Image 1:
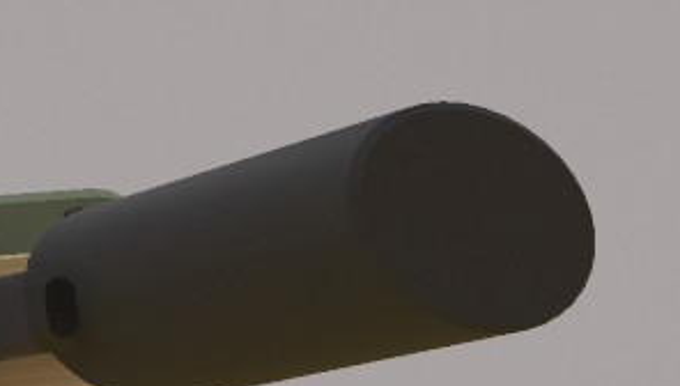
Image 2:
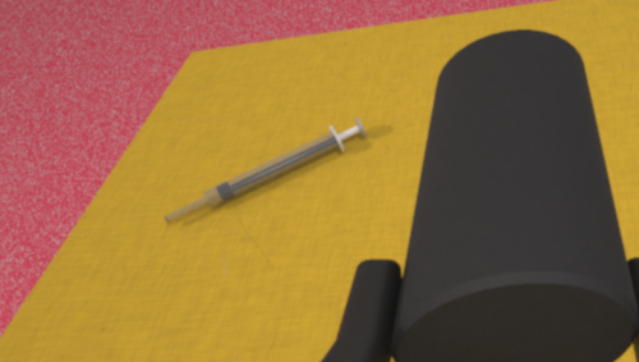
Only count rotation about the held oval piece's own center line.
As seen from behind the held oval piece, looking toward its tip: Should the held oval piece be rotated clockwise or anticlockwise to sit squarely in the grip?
clockwise

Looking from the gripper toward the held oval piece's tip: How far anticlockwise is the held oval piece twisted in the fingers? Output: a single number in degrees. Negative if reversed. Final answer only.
+17.2

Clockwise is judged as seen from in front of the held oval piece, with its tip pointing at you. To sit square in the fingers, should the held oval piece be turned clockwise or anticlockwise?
anticlockwise

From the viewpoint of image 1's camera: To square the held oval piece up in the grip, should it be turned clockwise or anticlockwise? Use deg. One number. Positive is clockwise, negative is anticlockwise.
-17.2
